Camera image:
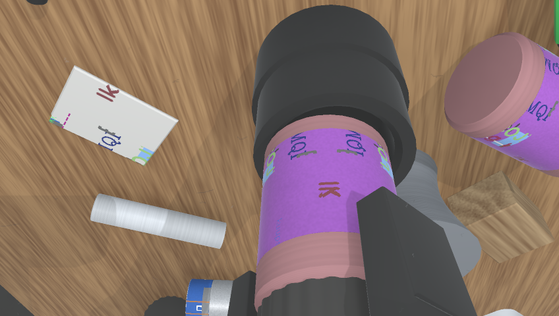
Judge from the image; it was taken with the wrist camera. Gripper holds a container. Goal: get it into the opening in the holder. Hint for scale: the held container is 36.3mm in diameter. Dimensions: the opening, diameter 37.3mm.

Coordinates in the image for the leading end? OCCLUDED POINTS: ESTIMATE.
(325, 156)
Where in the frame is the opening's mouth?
(333, 158)
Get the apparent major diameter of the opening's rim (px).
123 px
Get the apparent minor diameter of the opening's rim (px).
87 px
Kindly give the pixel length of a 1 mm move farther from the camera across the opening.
2.3
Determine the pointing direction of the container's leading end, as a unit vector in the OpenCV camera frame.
[0.03, -0.72, 0.69]
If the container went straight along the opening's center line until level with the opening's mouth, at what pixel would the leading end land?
(325, 152)
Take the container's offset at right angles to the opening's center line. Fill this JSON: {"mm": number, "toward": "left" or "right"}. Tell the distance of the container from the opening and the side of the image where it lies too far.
{"mm": 2, "toward": "left"}
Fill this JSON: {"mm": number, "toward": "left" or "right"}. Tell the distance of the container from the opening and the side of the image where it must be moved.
{"mm": 2, "toward": "right"}
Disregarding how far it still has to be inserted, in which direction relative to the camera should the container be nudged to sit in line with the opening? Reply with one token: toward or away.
away
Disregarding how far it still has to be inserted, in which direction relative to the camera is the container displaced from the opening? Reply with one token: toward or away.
toward
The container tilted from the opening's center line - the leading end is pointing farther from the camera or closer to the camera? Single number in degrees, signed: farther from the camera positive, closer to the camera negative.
-2
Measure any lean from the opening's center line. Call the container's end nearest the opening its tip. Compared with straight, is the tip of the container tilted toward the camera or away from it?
The tip is tilted 2° toward the camera.
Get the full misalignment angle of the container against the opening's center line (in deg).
2 degrees
